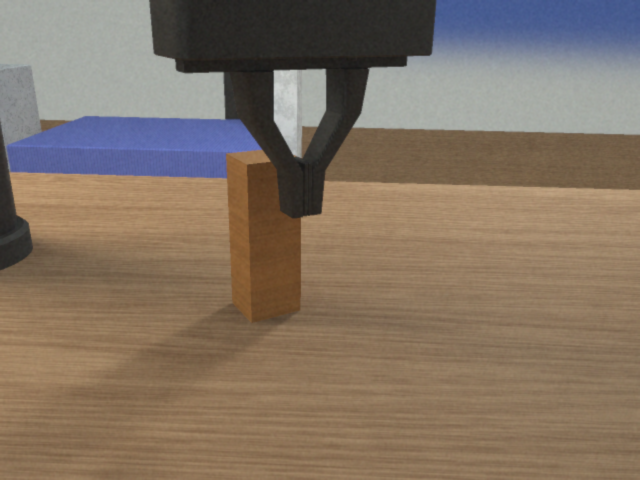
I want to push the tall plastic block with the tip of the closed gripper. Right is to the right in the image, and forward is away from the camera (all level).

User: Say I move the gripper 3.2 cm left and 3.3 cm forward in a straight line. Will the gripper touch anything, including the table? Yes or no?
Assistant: Yes
